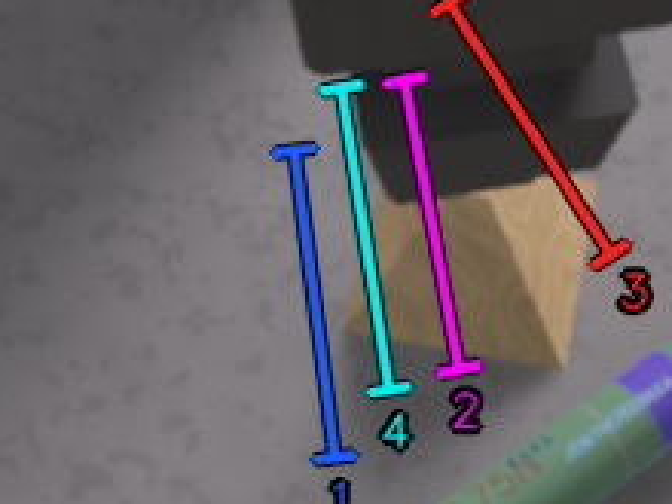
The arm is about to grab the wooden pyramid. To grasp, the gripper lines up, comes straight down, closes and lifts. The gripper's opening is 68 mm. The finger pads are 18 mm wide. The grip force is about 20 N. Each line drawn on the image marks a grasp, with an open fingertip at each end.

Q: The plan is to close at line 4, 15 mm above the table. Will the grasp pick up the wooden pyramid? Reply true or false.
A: false
